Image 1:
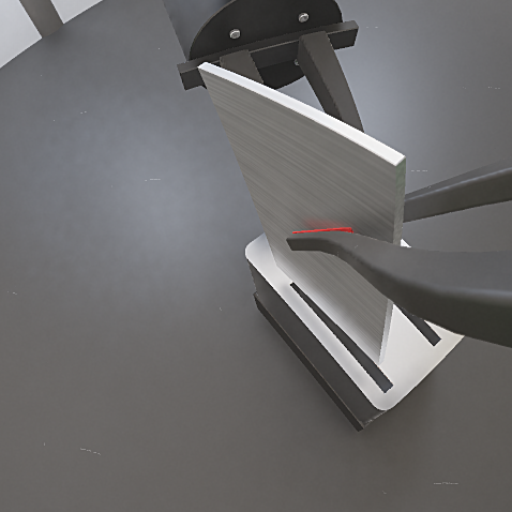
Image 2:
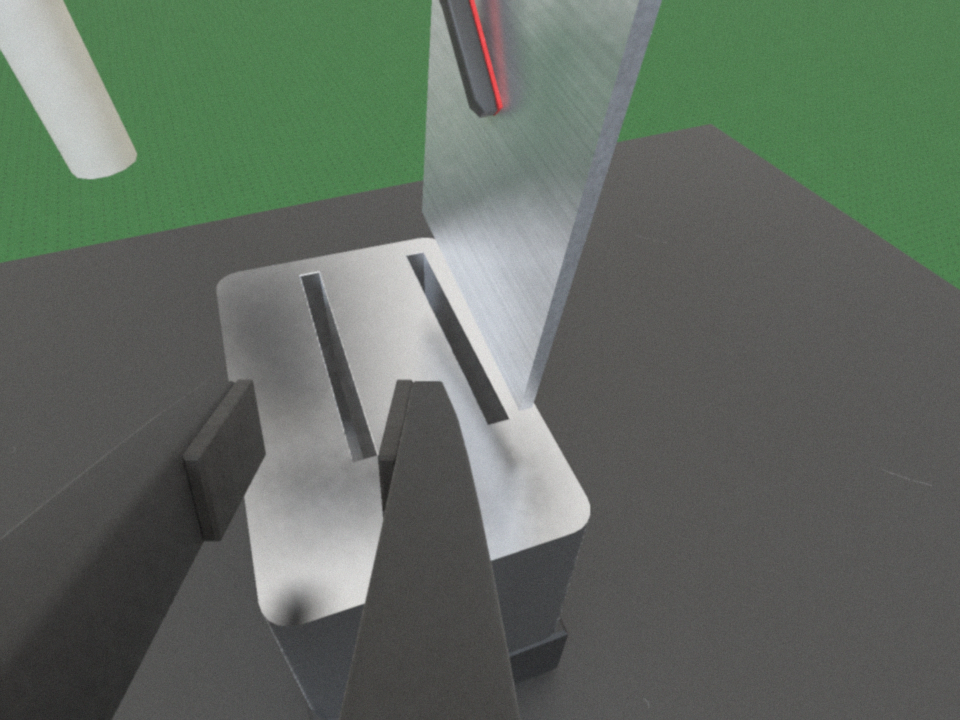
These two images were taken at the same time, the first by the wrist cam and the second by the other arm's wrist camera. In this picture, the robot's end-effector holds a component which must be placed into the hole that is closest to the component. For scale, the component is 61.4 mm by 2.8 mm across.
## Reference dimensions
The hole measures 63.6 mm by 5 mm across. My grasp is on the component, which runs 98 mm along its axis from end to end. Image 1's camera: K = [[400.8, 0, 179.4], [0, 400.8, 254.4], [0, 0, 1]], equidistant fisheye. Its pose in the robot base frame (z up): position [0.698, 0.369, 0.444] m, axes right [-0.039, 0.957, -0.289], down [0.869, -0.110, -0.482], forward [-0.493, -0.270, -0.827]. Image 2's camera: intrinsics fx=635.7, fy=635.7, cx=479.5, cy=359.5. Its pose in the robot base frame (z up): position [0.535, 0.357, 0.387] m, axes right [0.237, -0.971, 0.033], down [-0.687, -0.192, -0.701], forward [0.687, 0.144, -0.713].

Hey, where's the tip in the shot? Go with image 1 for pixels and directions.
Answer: (327, 310)
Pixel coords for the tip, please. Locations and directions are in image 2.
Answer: (470, 299)
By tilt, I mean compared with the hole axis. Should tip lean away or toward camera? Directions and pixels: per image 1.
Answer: away
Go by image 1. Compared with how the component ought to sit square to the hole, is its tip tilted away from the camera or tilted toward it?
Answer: Toward it
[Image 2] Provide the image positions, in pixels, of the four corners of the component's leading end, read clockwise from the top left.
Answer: (421, 212), (432, 210), (531, 408), (519, 411)
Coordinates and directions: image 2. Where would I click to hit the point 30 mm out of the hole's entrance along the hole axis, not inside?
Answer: (451, 222)
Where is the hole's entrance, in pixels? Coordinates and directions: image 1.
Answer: (340, 332)
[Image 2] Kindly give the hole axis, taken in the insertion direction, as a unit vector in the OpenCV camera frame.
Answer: [-0.03, 0.70, 0.71]
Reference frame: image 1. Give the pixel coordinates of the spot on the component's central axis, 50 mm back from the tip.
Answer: (312, 233)
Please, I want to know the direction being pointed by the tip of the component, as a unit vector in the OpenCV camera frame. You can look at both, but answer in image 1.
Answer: [0.38, 0.55, 0.74]
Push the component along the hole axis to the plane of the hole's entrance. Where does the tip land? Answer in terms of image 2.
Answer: (469, 345)
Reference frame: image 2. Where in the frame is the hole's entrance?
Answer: (451, 326)
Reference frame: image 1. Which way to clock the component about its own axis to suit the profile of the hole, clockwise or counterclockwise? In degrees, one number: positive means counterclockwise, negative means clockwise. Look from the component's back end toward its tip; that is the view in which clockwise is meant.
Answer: -1
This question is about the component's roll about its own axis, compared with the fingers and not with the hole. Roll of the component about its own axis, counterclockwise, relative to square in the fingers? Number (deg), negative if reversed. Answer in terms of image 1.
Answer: 0
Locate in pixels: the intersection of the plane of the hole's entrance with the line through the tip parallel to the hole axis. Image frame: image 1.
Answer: (325, 322)
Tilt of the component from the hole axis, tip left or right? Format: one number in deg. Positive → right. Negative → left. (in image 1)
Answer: 7
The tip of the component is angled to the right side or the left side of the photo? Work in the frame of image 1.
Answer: It is angled to the right side.
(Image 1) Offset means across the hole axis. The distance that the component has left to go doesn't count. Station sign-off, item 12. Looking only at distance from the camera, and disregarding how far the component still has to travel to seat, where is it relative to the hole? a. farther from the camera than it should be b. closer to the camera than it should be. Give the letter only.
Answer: a
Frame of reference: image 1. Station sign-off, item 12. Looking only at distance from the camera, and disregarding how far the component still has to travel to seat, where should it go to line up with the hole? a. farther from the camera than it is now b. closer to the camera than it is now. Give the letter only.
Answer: b
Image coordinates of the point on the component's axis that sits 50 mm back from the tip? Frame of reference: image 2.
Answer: (500, 89)
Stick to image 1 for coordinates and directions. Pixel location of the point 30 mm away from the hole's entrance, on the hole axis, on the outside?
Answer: (346, 306)
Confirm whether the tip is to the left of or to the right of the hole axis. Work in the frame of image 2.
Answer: Right
